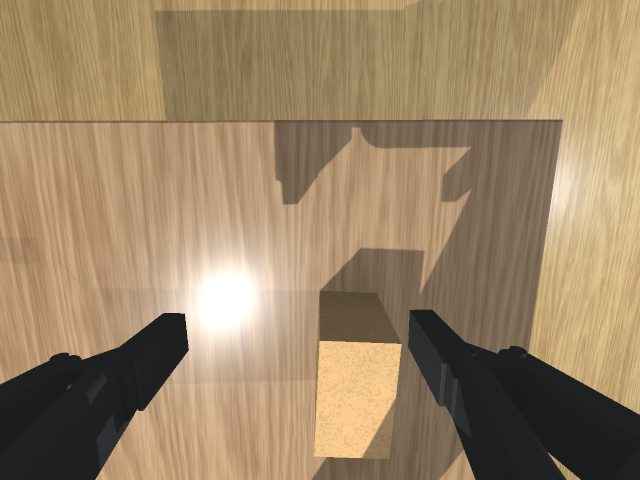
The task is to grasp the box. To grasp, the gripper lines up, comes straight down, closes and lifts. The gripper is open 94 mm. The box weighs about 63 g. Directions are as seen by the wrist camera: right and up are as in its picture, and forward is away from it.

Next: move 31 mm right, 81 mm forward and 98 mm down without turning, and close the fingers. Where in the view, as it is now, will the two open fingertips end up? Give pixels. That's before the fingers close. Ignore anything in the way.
(282, 438) and (419, 436)

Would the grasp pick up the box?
No

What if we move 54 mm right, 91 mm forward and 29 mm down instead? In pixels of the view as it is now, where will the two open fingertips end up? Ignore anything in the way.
(317, 335) and (448, 333)

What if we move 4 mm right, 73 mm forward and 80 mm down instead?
(241, 419) and (383, 417)

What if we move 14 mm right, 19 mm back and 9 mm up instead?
(203, 322) and (463, 318)

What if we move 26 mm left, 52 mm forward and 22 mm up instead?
(180, 269) and (339, 267)
